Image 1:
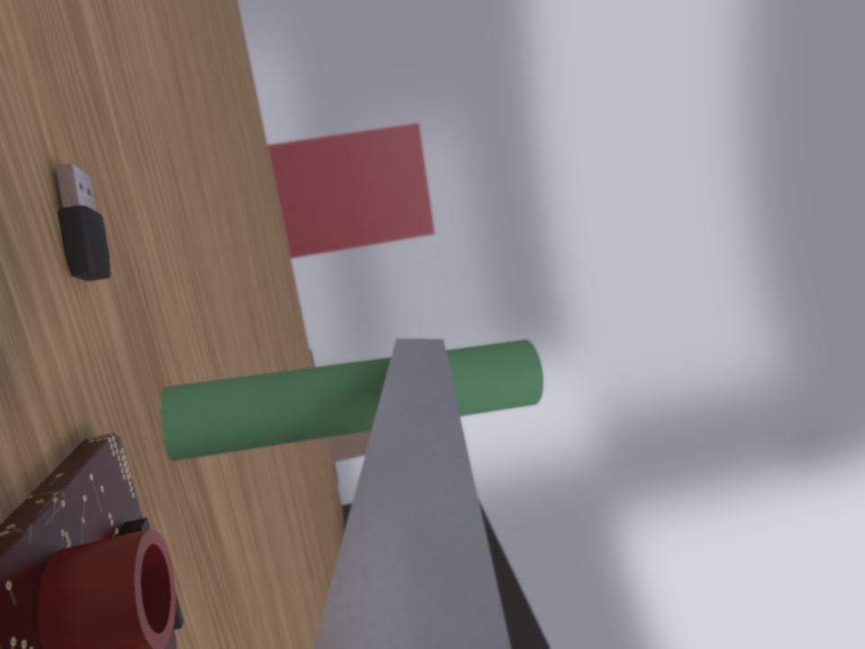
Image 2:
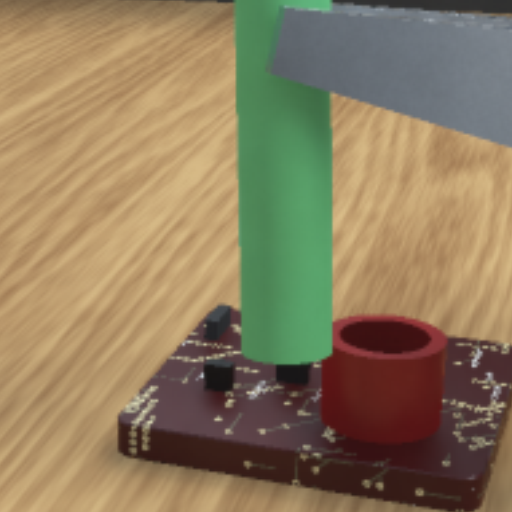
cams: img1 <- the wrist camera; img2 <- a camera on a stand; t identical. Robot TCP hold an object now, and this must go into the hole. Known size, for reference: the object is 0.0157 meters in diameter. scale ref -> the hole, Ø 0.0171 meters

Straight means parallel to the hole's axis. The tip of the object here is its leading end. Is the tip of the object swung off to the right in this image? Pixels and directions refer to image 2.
Yes.
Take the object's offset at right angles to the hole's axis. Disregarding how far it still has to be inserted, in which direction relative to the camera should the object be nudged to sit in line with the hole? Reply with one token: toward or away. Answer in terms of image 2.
away
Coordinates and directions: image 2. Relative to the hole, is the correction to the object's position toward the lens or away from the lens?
Away from the lens
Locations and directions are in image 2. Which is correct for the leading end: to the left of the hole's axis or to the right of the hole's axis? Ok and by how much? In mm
17 mm left
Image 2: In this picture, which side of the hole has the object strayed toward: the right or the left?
It has strayed toward the left.
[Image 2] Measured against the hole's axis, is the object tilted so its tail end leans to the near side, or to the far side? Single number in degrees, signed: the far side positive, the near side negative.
+5
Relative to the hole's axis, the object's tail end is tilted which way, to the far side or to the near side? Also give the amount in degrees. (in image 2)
5° to the far side
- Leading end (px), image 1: [169, 423]
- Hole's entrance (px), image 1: [156, 587]
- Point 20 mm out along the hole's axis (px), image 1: [257, 564]
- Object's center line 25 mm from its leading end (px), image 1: [290, 406]
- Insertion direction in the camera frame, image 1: [-0.97, 0.18, -0.13]
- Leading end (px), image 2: [286, 350]
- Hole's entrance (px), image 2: [384, 336]
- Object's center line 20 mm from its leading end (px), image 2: [285, 238]
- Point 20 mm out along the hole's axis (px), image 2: [391, 235]
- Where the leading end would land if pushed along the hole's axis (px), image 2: [285, 386]
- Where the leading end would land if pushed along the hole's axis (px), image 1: [135, 430]
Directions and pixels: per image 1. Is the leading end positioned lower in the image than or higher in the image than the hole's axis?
Higher
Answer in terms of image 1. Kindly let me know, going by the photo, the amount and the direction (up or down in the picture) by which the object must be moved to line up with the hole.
Down, 32 mm
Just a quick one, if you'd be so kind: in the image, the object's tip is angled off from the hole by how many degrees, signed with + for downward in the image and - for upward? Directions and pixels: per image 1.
-3°
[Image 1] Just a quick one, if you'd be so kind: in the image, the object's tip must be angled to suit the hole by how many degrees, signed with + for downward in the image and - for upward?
+3°
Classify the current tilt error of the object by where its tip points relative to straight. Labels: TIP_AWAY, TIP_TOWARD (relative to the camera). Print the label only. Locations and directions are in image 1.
TIP_TOWARD
